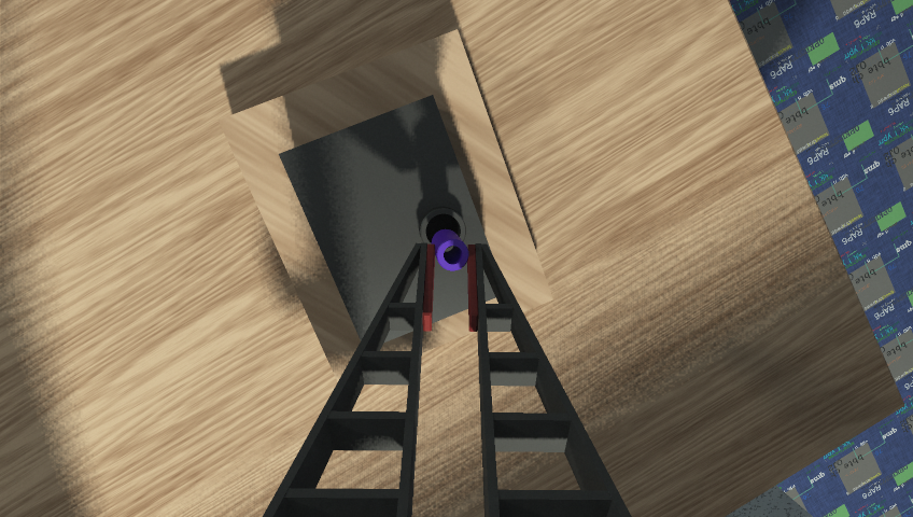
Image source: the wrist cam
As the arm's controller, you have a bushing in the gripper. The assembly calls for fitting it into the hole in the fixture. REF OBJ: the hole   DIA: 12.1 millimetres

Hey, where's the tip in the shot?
[445, 243]
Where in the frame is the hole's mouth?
[443, 231]
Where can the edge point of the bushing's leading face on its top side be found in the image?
[445, 229]
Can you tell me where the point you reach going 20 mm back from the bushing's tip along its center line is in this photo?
[452, 253]
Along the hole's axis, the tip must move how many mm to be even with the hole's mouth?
Unclear from nearly end-on: probably 0 to 20 mm. A look from the side would help.
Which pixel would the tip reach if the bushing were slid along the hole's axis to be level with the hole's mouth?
[443, 239]
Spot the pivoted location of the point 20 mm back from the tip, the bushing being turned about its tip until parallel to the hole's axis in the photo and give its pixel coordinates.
[452, 253]
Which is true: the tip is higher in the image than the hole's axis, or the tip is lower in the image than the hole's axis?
Lower
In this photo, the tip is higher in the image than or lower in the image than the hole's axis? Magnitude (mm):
Lower, 3 mm
